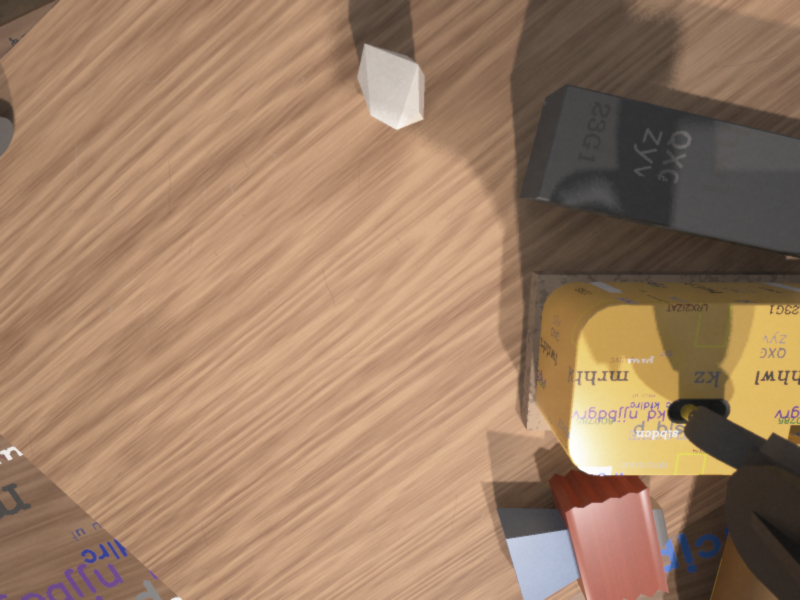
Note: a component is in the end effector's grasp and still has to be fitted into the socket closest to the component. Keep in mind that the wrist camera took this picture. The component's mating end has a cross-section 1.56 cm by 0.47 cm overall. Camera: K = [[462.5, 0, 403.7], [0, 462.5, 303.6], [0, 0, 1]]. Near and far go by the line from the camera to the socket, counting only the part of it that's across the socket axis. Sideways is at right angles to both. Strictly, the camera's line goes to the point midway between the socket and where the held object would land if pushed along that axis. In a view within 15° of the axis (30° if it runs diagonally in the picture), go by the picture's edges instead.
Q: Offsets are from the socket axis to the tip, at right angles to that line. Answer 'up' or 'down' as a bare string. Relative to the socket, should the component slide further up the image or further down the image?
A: up
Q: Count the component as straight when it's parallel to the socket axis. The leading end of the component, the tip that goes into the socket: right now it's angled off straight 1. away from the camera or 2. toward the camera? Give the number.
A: 1
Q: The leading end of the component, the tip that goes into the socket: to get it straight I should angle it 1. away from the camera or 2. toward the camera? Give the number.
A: 2
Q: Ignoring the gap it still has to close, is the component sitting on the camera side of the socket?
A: No
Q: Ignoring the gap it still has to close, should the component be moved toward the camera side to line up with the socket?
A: Yes
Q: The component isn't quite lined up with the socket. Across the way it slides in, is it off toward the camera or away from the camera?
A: away
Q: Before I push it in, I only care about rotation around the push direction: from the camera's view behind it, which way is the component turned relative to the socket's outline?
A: Clockwise
